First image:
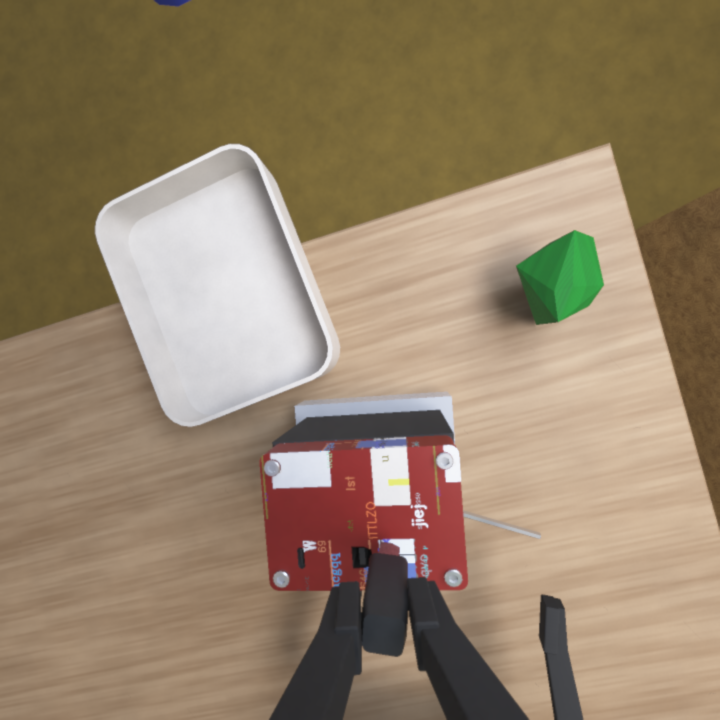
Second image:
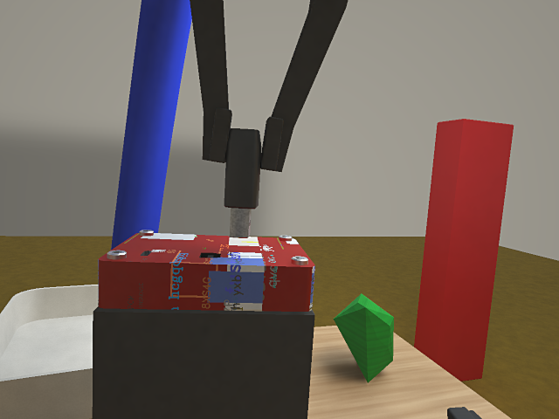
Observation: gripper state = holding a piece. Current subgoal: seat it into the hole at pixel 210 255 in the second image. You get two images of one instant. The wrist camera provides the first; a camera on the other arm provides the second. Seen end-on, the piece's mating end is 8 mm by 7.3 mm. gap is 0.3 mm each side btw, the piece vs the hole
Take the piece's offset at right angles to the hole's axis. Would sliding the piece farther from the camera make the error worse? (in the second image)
Yes

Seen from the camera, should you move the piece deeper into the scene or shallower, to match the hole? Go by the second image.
Shallower

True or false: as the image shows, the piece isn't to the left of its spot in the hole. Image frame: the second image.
True
